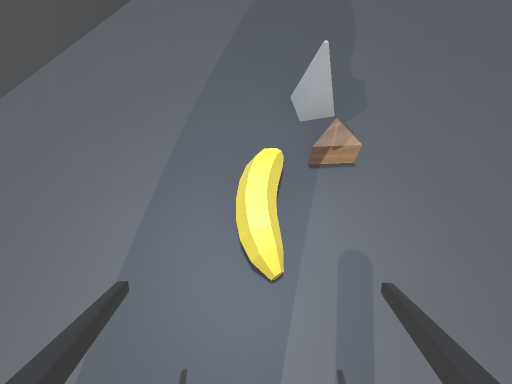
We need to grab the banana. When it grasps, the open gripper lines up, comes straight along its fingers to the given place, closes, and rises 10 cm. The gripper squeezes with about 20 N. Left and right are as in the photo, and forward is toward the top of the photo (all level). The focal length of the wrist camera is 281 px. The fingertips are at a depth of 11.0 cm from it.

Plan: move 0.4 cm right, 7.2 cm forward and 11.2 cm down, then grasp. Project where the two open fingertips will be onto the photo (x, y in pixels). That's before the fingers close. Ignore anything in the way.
(202, 230) and (316, 231)

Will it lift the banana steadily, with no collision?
Yes

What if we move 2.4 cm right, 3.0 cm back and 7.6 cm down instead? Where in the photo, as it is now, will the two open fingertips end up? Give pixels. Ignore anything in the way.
(210, 371) and (384, 372)

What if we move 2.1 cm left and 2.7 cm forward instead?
(94, 223) and (319, 224)

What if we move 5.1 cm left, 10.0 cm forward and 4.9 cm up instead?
(20, 18) and (252, 19)

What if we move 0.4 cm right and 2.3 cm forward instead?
(149, 232) and (377, 233)

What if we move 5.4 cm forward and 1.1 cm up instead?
(146, 158) and (363, 160)

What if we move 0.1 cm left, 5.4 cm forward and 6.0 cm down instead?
(179, 224) and (326, 225)

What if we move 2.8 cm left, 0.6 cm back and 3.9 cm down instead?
(98, 315) and (297, 317)
